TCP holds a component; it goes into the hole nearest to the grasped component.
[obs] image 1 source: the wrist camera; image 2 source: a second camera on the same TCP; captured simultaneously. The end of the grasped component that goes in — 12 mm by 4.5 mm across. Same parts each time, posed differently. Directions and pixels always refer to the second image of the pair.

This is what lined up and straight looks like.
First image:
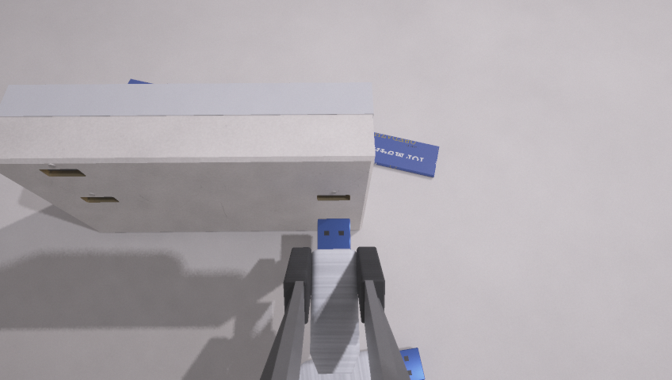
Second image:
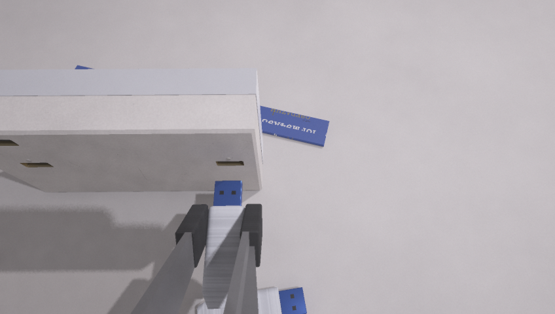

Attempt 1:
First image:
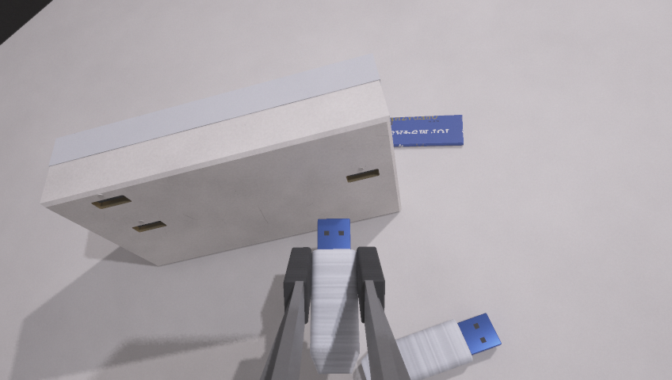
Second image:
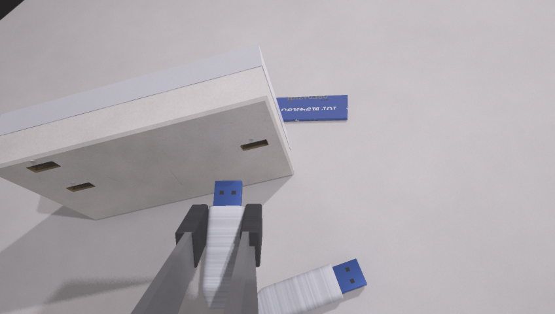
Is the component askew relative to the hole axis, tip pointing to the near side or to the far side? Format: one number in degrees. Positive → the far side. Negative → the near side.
-6.3
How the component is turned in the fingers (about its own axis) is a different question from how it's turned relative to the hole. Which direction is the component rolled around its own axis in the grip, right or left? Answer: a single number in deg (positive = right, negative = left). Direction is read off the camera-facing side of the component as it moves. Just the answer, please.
0.0
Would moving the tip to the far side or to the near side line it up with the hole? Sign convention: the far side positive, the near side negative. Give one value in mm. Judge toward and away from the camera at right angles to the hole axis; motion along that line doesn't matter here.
-5.3

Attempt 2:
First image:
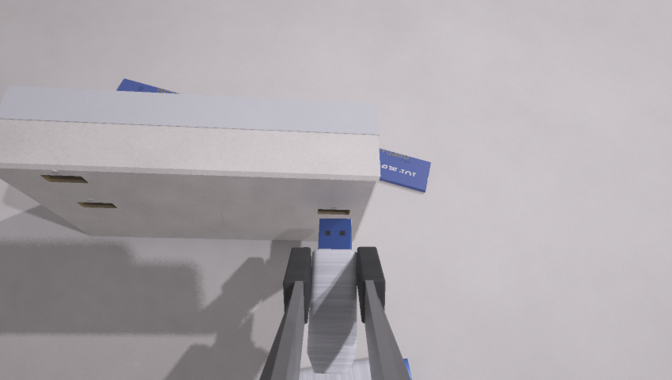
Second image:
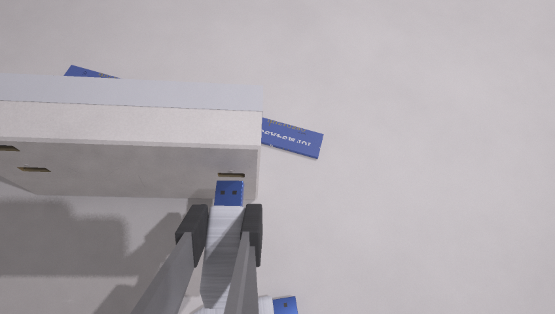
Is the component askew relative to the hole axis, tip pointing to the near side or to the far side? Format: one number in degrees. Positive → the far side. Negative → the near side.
-0.5
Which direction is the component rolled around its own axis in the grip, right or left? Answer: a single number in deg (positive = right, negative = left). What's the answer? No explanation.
-3.3
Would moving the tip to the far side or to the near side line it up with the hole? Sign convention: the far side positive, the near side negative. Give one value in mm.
5.9

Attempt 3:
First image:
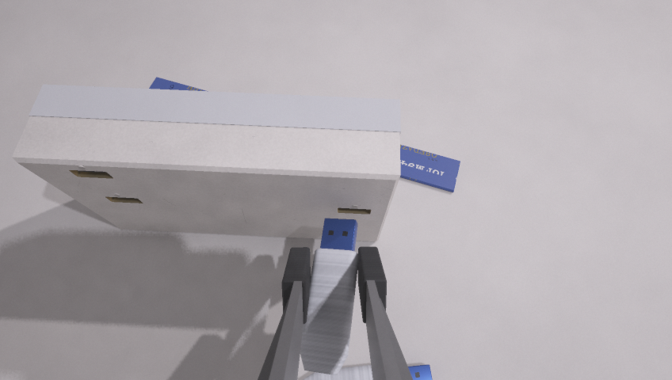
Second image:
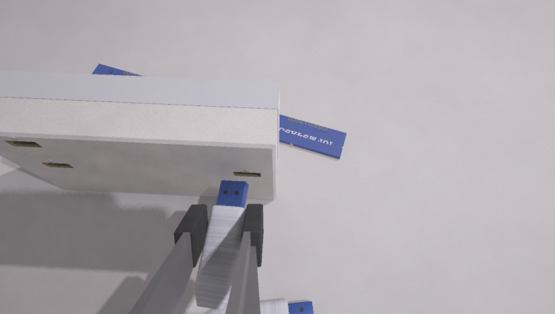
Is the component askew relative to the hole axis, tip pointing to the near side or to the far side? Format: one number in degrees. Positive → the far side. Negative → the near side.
-1.3
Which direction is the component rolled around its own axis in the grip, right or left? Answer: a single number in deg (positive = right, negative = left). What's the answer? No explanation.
-13.1
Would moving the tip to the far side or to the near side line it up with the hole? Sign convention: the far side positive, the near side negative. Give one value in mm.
2.0

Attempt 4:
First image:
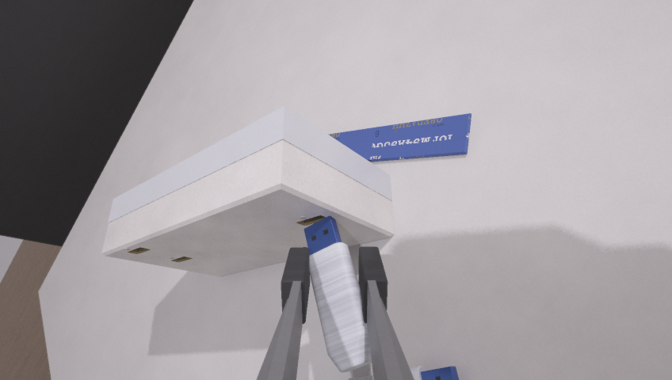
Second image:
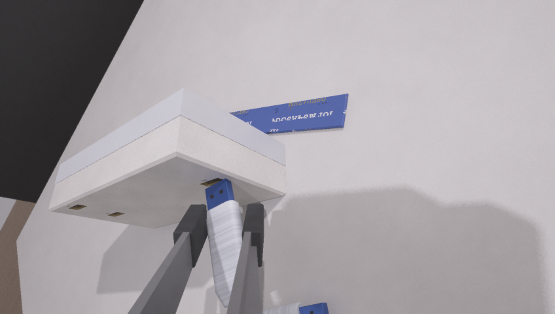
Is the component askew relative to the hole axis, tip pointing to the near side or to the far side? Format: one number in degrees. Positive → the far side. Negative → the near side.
12.6
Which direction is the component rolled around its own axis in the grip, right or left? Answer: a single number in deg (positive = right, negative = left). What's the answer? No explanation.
-29.4
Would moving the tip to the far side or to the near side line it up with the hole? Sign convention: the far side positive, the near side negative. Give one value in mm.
2.0

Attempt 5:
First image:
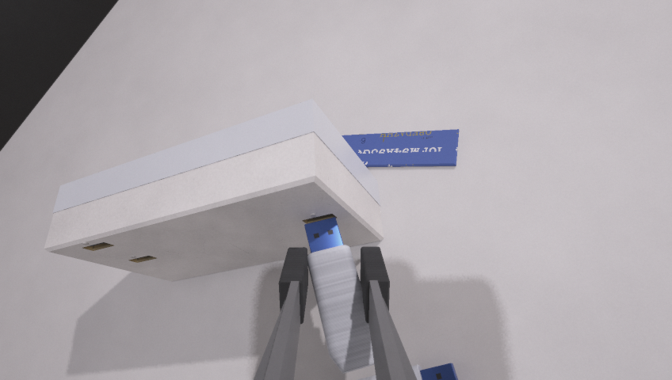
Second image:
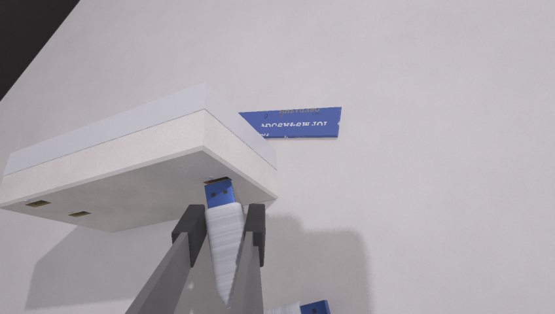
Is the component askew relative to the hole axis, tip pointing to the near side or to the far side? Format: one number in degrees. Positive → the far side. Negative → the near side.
5.8
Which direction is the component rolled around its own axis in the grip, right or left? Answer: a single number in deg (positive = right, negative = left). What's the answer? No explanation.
-0.6
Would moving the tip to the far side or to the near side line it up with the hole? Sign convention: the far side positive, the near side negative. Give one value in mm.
-0.3
